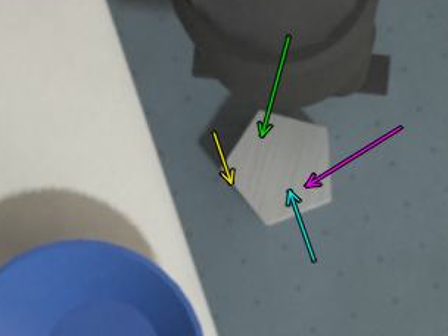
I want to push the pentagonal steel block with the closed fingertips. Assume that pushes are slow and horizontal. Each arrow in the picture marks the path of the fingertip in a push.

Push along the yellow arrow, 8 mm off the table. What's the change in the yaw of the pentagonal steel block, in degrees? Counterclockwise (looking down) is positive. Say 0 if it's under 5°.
23
